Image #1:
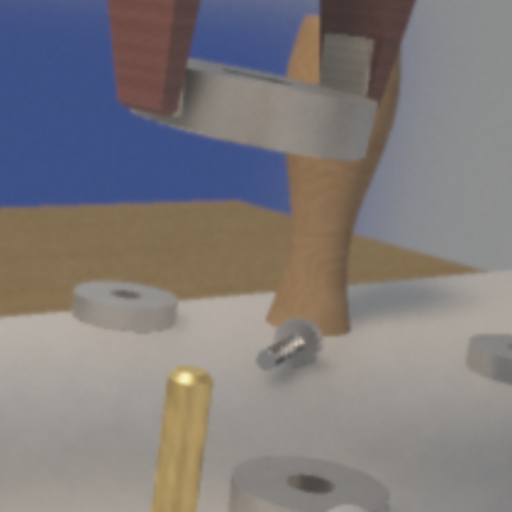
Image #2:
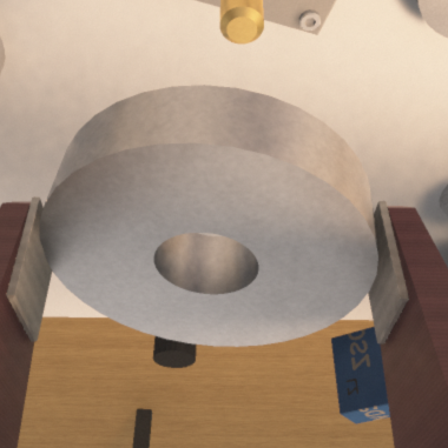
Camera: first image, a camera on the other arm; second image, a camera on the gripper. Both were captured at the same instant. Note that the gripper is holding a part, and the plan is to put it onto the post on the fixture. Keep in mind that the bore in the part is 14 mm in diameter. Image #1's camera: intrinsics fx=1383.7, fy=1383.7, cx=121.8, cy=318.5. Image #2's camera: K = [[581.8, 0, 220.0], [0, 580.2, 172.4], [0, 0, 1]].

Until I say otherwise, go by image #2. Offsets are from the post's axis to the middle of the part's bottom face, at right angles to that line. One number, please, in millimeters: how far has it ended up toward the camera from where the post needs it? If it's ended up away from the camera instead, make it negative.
+1.8 mm
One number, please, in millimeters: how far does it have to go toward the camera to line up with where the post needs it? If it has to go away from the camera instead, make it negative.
-1.8 mm
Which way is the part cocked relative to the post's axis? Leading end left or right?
Right
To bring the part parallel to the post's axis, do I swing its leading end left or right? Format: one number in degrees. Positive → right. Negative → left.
-4
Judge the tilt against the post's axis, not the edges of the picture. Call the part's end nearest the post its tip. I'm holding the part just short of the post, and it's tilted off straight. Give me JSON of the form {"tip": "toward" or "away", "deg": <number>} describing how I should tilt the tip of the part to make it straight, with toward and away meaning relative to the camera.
{"tip": "toward", "deg": 3}
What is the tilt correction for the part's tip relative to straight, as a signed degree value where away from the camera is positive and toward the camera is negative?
-3°
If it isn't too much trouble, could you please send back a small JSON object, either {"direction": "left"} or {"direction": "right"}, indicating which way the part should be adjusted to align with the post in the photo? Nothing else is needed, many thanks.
{"direction": "right"}
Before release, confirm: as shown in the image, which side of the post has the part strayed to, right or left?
Left
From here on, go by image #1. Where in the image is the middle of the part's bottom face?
(245, 132)
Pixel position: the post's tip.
(191, 370)
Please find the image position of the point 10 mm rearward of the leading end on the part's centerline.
(257, 78)
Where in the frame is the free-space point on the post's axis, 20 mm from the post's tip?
(204, 268)
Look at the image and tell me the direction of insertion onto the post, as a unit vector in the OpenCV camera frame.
[-0.11, 0.96, 0.25]
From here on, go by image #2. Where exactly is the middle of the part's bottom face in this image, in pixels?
(213, 206)
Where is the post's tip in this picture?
(241, 29)
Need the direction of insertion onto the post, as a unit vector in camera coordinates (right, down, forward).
[0.01, -0.75, 0.66]
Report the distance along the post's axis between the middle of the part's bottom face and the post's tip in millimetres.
45.9 mm
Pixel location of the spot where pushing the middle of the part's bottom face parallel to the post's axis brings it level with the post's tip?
(218, 22)
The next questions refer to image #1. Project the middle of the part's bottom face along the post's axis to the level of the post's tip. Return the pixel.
(215, 370)
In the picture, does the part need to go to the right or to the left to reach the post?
It needs to go to the left.
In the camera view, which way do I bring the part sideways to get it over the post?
To the left
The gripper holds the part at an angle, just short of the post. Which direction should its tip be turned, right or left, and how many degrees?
Right, 5 degrees
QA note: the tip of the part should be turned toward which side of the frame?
Right
